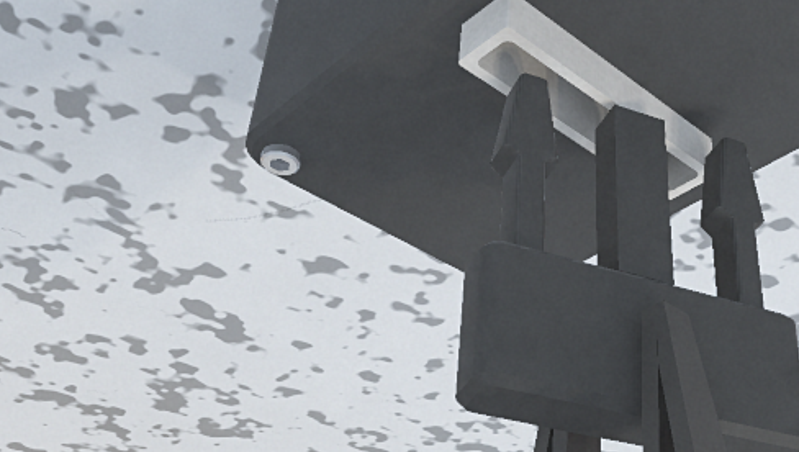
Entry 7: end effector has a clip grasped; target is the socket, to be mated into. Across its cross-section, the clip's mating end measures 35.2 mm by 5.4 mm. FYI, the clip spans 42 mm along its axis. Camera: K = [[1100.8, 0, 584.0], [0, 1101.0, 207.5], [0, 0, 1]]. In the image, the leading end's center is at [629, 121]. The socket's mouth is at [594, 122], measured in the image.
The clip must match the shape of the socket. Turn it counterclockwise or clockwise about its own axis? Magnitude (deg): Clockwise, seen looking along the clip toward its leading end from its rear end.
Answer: Clockwise, 21°

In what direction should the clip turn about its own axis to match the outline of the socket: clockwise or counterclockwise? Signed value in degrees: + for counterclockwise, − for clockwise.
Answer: -21
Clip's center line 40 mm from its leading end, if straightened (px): [640, 412]
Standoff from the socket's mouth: 0.000 m
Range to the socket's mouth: 14.0 cm
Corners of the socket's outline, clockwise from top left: [474, 63], [508, 38], [701, 174], [667, 192]
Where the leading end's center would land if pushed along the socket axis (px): [629, 121]

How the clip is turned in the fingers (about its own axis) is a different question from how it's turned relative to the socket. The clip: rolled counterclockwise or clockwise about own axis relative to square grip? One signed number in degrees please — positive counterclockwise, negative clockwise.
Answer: 21
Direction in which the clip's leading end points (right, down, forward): [0.00, -0.81, 0.59]
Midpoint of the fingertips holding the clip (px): [618, 334]
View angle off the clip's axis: 50°
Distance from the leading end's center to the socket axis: 0.004 m
